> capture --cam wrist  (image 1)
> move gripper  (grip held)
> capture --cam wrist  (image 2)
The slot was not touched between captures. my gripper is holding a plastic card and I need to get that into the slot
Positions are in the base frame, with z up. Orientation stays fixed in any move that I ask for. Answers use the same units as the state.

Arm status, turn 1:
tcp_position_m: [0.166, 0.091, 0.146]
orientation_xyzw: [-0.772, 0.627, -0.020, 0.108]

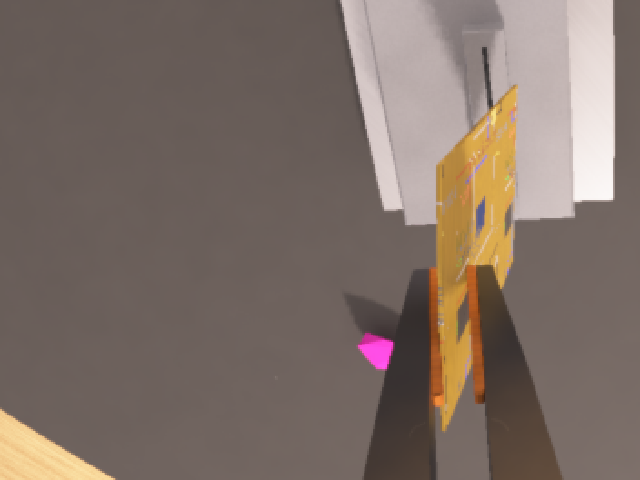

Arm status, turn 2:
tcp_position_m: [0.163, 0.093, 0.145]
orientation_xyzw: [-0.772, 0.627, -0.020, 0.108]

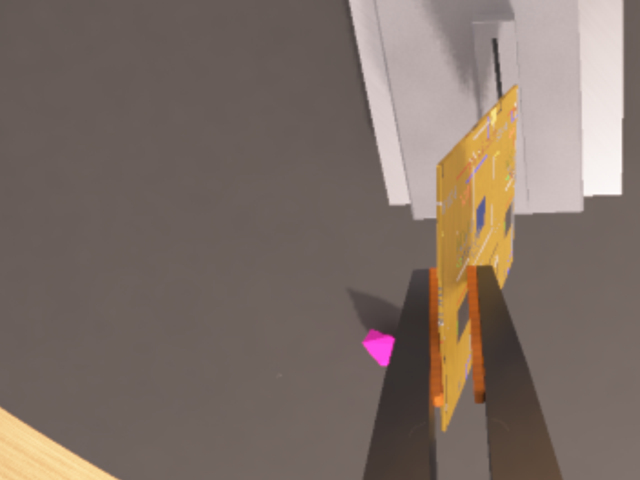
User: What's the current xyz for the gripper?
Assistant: [0.163, 0.093, 0.145]
